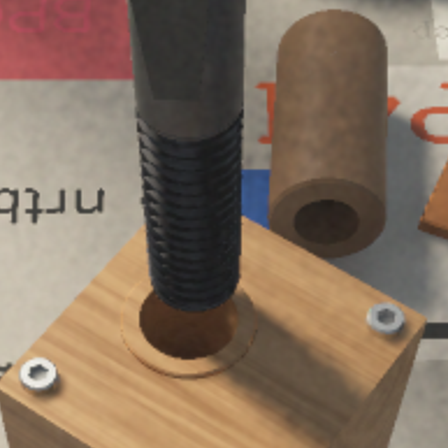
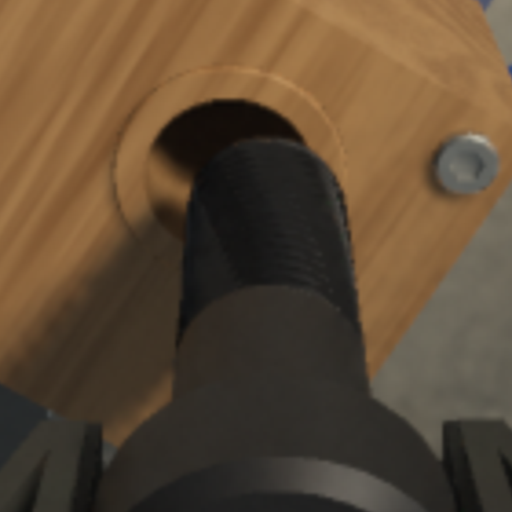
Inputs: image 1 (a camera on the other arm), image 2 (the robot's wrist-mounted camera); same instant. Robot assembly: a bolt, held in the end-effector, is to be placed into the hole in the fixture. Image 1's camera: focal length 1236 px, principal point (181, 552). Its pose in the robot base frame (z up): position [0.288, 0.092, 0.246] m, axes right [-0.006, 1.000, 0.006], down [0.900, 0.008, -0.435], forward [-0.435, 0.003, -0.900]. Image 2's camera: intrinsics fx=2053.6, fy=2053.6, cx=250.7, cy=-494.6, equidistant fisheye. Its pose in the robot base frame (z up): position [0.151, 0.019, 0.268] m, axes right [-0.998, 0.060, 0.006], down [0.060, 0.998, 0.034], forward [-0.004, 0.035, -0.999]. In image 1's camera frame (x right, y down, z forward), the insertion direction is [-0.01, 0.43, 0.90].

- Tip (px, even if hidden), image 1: (194, 277)
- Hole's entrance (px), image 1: (188, 318)
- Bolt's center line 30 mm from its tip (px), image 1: (190, 151)
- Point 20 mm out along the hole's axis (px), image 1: (190, 243)
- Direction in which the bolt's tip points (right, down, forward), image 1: [0.03, 0.43, 0.90]
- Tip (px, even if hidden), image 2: (266, 207)
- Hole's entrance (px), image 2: (229, 177)
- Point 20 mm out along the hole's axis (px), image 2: (228, 252)
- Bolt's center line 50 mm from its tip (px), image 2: (271, 421)
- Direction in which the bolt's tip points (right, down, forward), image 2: [0.00, 0.00, 1.00]
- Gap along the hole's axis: 7 mm
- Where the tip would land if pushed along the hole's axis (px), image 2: (266, 184)
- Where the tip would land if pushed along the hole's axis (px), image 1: (194, 301)
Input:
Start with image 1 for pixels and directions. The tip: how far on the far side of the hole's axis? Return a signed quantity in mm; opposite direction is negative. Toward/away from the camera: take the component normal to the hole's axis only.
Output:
4
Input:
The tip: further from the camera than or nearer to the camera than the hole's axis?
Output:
Further
